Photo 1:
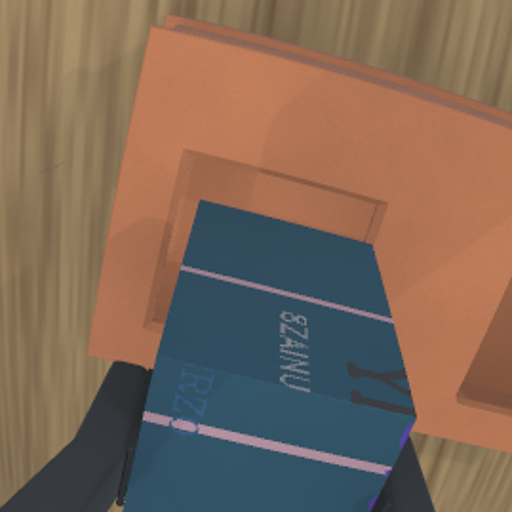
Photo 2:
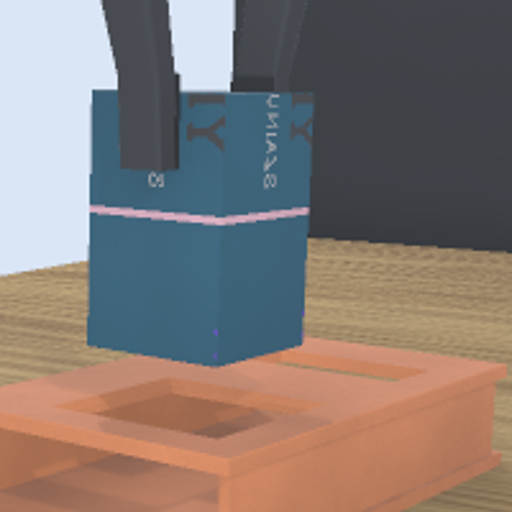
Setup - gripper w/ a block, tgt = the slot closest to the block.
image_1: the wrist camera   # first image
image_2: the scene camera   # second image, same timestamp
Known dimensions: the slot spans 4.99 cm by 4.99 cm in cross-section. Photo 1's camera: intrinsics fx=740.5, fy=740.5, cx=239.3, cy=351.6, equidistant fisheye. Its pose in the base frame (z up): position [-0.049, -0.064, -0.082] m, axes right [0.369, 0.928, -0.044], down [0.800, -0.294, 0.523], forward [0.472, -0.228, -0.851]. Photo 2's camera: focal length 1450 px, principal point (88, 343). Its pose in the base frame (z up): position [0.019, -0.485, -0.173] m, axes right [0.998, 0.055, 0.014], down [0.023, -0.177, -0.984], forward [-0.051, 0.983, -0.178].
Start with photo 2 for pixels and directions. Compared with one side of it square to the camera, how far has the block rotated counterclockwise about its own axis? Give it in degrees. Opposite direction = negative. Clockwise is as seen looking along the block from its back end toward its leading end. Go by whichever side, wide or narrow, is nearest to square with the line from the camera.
-34.6
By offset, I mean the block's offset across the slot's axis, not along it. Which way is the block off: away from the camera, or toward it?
away
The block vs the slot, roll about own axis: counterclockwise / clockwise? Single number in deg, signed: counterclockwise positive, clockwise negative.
0.0
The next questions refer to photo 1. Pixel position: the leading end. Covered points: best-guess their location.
(263, 297)
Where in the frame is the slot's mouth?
(260, 268)
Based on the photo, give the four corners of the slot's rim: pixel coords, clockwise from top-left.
(189, 157), (379, 207), (321, 366), (150, 325)
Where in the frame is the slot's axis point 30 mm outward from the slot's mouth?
(257, 323)
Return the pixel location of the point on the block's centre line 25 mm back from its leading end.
(261, 351)
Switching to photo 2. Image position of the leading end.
(195, 345)
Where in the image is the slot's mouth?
(191, 405)
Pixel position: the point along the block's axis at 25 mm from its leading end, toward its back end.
(198, 254)
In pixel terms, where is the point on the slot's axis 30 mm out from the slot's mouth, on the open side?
(194, 296)
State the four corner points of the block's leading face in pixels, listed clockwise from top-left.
(87, 345), (177, 326), (302, 345), (216, 367)
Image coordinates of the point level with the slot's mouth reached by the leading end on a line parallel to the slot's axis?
(194, 404)
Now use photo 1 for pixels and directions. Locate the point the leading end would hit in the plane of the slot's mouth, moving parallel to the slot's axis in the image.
(264, 269)
